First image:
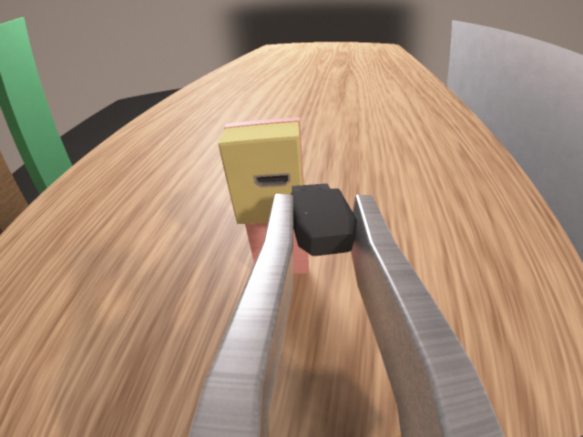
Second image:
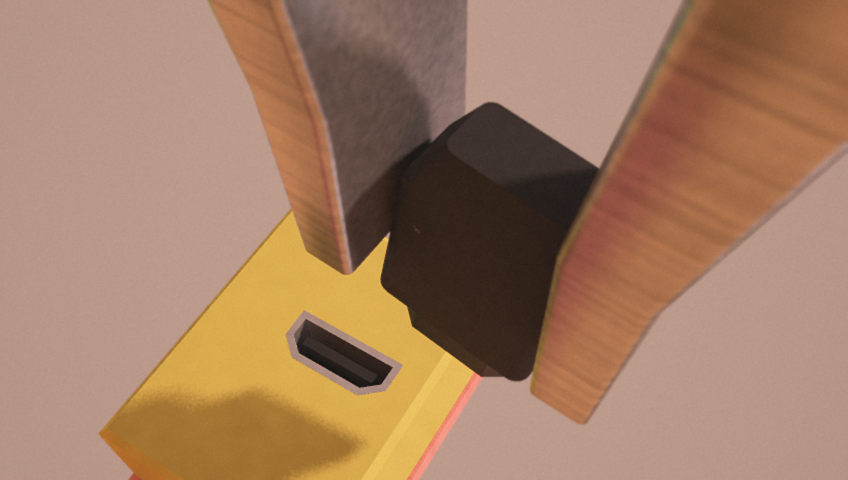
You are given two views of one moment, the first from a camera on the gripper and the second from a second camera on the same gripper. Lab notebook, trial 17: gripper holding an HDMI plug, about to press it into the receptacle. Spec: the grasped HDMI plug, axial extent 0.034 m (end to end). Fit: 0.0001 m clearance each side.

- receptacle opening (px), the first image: [272, 180]
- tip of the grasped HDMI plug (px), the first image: [309, 189]
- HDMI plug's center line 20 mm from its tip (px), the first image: [321, 218]
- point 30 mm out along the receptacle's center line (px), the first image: [267, 225]
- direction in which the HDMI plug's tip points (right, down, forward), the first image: [-0.15, -0.57, 0.81]
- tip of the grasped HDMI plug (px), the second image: [456, 338]
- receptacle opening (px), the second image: [338, 356]
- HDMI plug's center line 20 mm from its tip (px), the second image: [494, 249]
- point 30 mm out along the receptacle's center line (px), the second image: [307, 227]
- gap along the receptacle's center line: 14.3 mm
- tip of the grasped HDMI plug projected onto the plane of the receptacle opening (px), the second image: [456, 390]
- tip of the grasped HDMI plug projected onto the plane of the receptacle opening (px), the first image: [308, 170]

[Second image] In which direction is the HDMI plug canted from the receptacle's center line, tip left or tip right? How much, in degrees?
10 deg left

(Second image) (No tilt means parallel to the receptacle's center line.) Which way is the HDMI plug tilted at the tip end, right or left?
Left

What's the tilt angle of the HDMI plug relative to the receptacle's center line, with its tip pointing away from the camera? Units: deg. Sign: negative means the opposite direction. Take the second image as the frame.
+3

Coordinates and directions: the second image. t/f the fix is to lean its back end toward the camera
false

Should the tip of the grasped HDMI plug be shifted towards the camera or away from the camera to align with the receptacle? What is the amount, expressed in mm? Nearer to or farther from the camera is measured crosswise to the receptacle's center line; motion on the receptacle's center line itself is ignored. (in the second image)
6.9 mm away

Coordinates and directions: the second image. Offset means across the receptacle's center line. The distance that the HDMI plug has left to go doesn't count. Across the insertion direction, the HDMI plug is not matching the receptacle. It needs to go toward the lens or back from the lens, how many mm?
Back from the lens, 6.9 mm.

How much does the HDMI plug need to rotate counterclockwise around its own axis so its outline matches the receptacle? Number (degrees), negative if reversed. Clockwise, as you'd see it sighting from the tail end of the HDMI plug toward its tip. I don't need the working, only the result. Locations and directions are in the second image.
+4

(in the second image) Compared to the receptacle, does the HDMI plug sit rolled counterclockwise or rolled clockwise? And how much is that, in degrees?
4 deg clockwise
